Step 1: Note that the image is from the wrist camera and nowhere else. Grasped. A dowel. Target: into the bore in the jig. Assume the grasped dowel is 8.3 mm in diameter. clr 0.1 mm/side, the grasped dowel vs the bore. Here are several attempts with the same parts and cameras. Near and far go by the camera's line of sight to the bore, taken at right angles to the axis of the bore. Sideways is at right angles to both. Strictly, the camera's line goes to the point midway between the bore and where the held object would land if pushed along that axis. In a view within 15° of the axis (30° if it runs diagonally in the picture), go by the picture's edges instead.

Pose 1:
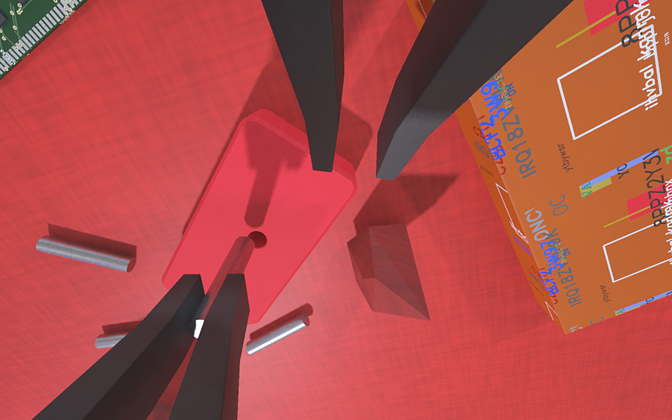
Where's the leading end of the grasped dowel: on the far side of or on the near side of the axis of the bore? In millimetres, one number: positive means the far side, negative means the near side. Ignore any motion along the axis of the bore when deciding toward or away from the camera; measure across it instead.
-1.1
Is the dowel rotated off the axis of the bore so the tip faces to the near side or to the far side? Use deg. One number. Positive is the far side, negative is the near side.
-2
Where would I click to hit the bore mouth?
(257, 239)
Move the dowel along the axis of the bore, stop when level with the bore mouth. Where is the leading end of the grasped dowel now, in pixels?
(249, 234)
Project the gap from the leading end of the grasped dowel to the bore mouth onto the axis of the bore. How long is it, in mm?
8.0 mm

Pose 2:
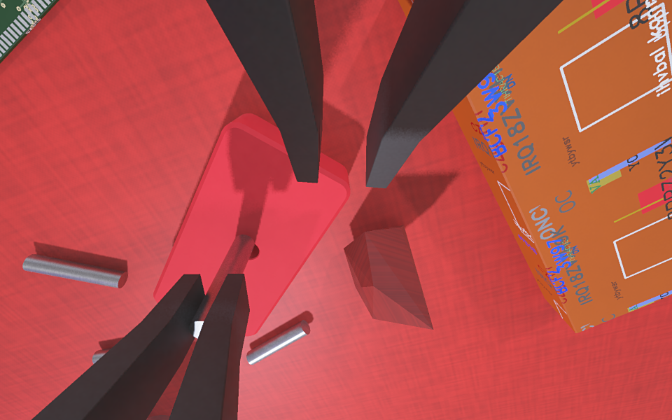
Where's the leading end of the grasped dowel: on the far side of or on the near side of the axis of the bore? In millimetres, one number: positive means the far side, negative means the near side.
-3.8
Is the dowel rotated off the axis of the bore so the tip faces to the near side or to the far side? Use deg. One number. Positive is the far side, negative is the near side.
-3
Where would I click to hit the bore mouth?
(248, 250)
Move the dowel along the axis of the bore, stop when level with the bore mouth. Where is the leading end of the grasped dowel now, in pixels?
(244, 241)
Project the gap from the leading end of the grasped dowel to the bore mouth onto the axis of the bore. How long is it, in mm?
1.0 mm
